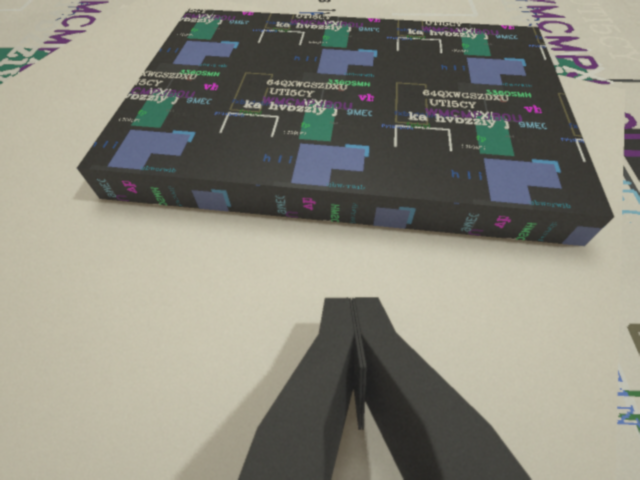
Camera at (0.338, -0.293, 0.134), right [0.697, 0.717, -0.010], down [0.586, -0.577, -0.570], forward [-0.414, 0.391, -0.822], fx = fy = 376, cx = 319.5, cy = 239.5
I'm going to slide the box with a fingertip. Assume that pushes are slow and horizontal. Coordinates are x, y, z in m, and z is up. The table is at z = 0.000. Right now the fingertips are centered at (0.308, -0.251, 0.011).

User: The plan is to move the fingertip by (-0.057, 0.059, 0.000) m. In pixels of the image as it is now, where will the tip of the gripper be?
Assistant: (347, 156)

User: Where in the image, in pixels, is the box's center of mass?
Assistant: (345, 102)

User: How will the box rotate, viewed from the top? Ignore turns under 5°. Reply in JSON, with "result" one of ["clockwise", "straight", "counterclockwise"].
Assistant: {"result": "straight"}
